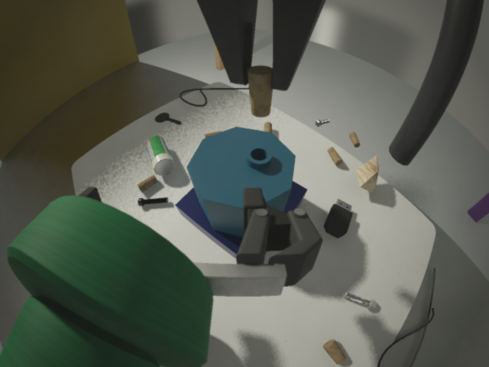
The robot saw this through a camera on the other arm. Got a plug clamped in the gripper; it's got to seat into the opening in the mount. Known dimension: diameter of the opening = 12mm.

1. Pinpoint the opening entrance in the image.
[259, 154]

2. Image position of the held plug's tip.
[260, 111]

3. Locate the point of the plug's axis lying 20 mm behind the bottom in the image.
[260, 77]

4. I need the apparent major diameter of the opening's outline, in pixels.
17 px

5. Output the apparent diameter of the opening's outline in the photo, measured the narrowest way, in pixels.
12 px

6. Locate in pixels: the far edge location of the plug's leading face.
[261, 106]

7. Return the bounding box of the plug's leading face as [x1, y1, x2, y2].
[251, 106, 270, 117]

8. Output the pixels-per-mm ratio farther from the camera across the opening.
1.0

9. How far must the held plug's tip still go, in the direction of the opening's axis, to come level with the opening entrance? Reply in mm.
41.7 mm

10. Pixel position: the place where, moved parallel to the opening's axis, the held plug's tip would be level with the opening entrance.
[257, 164]

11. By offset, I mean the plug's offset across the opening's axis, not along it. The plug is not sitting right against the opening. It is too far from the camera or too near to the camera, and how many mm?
Too near to the camera, by 10.1 mm.

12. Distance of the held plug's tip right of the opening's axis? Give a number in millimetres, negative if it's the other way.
-0.8
